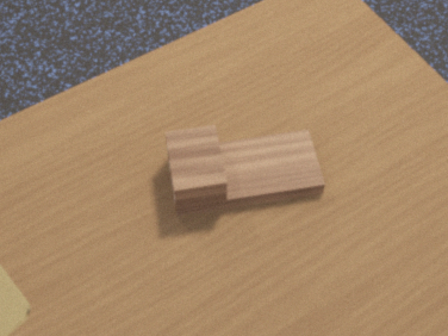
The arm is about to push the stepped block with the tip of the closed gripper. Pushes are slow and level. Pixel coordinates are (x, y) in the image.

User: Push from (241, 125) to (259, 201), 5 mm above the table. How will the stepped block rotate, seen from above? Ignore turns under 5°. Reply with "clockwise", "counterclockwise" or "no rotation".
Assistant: clockwise
